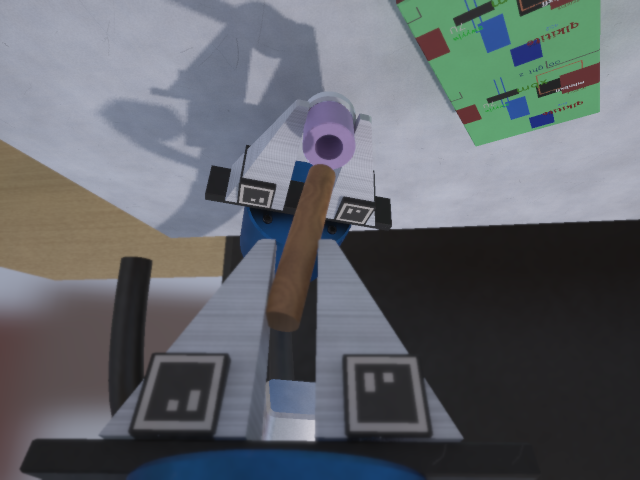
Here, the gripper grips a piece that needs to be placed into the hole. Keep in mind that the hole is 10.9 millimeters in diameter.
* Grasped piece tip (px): (322, 175)
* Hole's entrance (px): (328, 147)
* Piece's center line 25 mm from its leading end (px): (308, 223)
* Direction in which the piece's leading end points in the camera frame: [0.18, -0.74, 0.65]
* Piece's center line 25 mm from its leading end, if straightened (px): (321, 219)
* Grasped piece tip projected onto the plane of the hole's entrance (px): (322, 156)
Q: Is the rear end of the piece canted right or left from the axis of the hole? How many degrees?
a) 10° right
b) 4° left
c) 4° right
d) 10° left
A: d
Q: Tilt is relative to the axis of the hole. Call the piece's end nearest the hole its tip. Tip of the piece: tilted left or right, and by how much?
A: Right by 10°
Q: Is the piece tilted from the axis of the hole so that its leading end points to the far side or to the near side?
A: Near side
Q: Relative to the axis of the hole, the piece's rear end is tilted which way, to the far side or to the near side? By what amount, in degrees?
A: 5° to the far side
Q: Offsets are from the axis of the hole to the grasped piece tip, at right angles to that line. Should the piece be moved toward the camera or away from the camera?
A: toward the camera
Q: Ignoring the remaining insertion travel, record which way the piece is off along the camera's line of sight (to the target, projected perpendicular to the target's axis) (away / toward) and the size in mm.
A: Away, 4.0 mm
